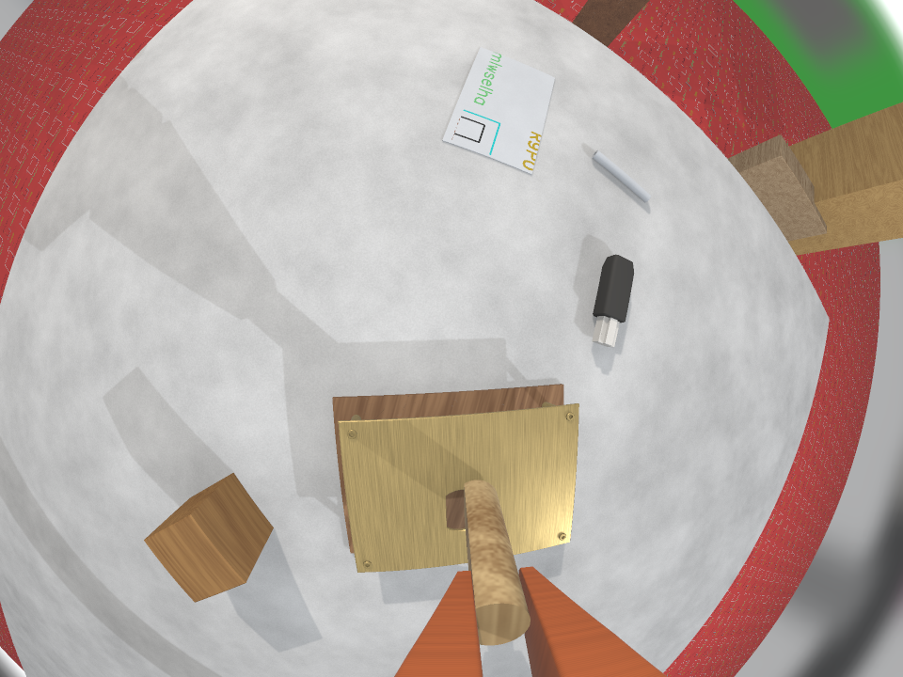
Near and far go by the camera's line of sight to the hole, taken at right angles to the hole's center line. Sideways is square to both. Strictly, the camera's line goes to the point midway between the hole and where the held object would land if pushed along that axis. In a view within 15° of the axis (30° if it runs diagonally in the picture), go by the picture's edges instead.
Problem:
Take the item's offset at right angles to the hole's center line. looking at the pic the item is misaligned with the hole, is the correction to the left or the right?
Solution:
to the left
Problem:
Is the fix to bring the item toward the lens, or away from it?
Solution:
Away from the lens, 4.0 mm.
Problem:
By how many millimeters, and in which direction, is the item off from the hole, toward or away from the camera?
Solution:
4.0 mm toward the camera
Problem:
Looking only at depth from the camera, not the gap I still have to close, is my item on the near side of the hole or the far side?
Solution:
It's on the near side.
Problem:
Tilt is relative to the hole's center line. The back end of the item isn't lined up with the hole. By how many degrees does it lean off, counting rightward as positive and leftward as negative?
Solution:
-11.0°
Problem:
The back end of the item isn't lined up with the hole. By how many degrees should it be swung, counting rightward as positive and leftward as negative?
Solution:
+11.0°
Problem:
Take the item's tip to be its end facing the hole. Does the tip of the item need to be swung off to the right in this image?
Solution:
No.
